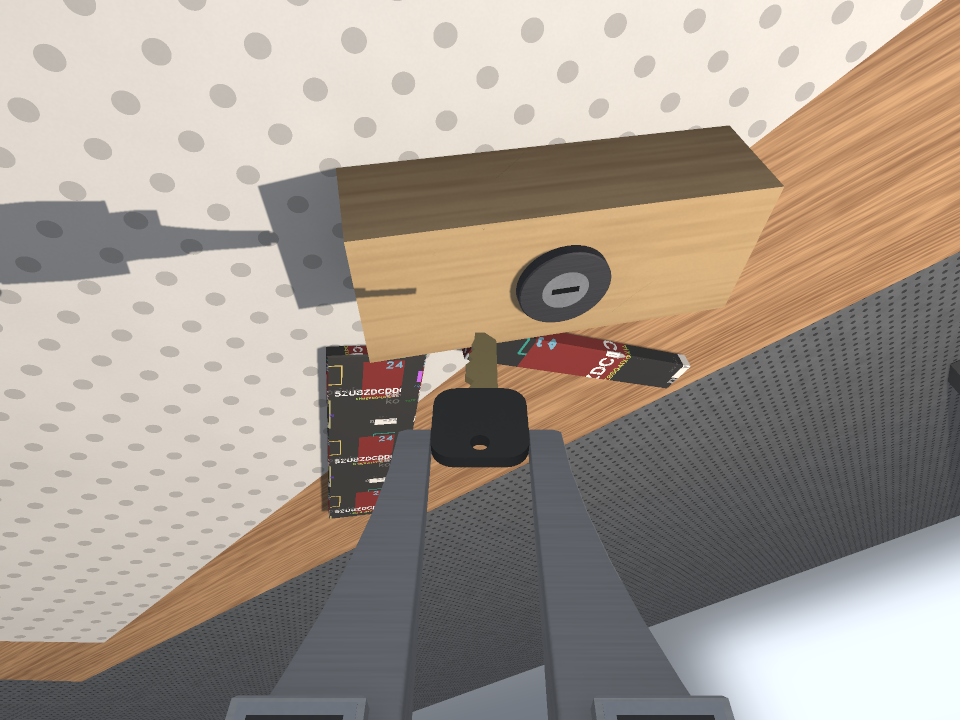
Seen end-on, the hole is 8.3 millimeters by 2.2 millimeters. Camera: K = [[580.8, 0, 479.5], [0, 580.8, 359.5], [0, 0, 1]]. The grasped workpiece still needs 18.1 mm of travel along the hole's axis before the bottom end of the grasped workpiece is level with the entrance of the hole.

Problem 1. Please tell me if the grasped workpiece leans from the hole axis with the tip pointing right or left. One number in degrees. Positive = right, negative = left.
8

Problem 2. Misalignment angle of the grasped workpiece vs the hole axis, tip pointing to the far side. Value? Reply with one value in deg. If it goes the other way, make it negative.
15

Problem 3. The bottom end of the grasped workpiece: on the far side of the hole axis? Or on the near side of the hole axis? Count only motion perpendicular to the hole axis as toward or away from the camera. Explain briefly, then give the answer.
Tip at (479,335), hole at (565,290)
Gap along the axis ≈ 18.1 mm
Pushed straight in, it lands at (465,286)
Its miss has a component of 38.4 px to the near side
Scale that way ≈ 2.42 px/mm
Offset = 38.4 / 2.42 = 15.9 mm
Answer: Near side

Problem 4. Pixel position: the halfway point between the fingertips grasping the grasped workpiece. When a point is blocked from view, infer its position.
(480,436)

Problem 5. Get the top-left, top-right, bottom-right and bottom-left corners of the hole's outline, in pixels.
(552,289), (579,285), (578,291), (551,295)

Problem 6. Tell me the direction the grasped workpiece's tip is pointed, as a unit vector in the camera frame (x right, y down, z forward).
[0.00, -0.64, 0.77]

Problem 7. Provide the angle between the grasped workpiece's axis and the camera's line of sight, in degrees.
37°

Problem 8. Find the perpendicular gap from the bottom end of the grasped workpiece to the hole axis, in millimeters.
30.3 mm
